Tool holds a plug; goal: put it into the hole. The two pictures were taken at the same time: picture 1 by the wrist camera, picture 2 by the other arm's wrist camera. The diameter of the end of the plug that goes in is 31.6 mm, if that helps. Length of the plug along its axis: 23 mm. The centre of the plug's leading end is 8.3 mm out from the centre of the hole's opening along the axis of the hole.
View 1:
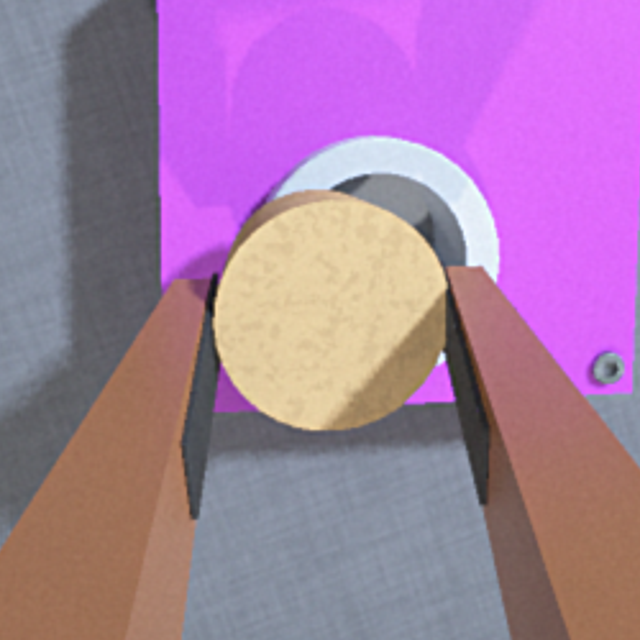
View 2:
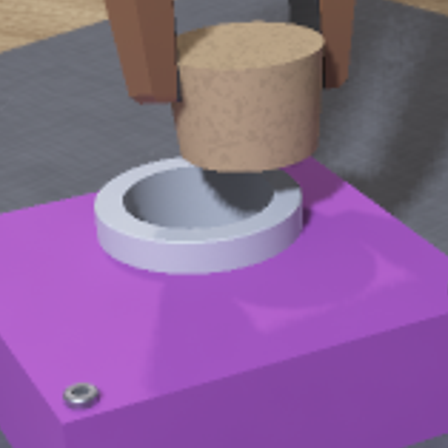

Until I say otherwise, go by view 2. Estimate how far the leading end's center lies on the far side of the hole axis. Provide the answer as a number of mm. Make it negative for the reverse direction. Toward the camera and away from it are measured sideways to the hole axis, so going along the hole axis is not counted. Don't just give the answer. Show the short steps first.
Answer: View 2: leading end at (249, 147), hole at (198, 195)
View 1: leading end at (314, 276), hole at (379, 263)
Let g be the gap along the axis, d the offset away from view 2's camera, and s the offset to the right in view 2
s ≈ 11.4 mm
In view 2 it looks 9.7 mm out along the axis: 0.91 g + 0.42 d - 0.01 s = 9.7
In view 1 it looks 9.0 mm across the axis (down is positive): 0.94 d + 0.35 s = 9.0
Solving: g = 8.3 mm, d = 5.3 mm
Final answer: 5.3
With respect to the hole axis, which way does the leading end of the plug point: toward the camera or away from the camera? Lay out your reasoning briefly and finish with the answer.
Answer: Leading end at (249, 147)
20 mm back along its center line: (243, 56)
If it were straight, that would be at (245, 57)
The difference has a component of 1.5 px away from the camera
At about 1.64 px/mm, that's 1.5 / 1.64 = 0.9 mm
Its rear end leans asin(0.9 / 20) = 3° that way, so its leading end points toward the camera
Final answer: toward
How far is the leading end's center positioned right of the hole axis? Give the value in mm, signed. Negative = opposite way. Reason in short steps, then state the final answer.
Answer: Leading end at (249, 147), hole at (198, 195)
Gap along the axis ≈ 8.3 mm
Pushed straight in, it lands at (251, 182)
Its miss has a component of 53.6 px right
Scale that way ≈ 4.69 px/mm
Offset = 53.6 / 4.69 = 11.4 mm
Final answer: 11.4
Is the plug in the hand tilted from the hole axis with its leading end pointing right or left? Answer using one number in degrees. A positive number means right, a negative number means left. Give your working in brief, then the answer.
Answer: Leading end at (249, 147)
20 mm back along its center line: (243, 56)
If it were straight, that would be at (245, 57)
The difference has a component of 1.5 px left
At about 4.85 px/mm, that's 1.5 / 4.85 = 0.3 mm
Its rear end leans asin(0.3 / 20) = 1° that way, so its leading end points right
Final answer: 1
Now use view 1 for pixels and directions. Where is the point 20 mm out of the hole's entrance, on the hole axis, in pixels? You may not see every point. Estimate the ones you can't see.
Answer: (405, 288)
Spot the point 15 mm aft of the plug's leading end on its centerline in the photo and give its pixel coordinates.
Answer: (326, 302)
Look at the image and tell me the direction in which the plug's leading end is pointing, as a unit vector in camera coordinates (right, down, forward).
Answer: [-0.14, -0.15, 0.98]
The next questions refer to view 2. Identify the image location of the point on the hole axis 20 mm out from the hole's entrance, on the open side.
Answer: (192, 107)
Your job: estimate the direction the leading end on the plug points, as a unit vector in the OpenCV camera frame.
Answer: [0.05, 0.89, 0.45]
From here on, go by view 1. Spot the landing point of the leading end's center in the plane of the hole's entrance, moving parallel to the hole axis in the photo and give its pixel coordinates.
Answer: (308, 267)
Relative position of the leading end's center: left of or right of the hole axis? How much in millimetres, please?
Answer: 12.6 mm left
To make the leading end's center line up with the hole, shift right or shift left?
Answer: right
